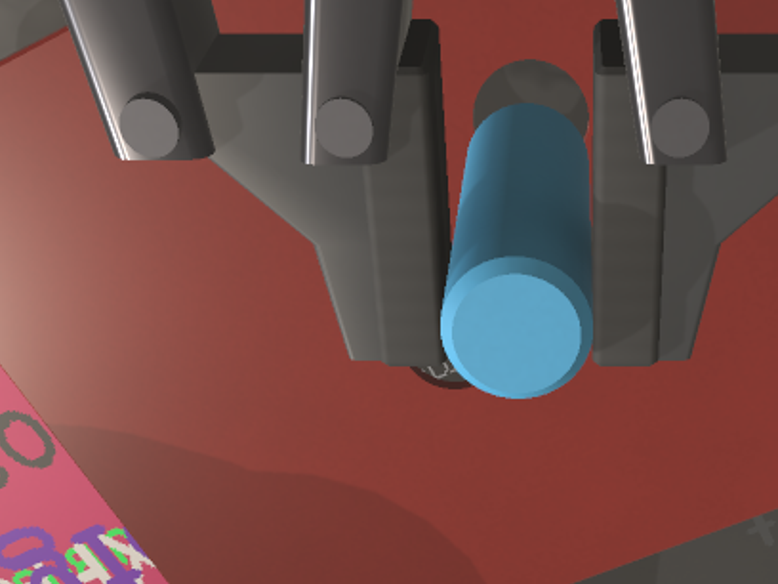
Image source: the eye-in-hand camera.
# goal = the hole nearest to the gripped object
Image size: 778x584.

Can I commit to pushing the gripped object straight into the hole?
Yes. It's lined up and straight, so slide it straight in.
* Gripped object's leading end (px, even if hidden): (528, 162)
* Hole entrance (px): (530, 120)
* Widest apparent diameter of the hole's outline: 119 px
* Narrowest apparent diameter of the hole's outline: 115 px
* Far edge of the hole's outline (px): (527, 178)
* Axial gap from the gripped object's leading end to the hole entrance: 13.3 mm
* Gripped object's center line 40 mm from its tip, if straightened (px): (516, 333)
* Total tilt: 0.1°
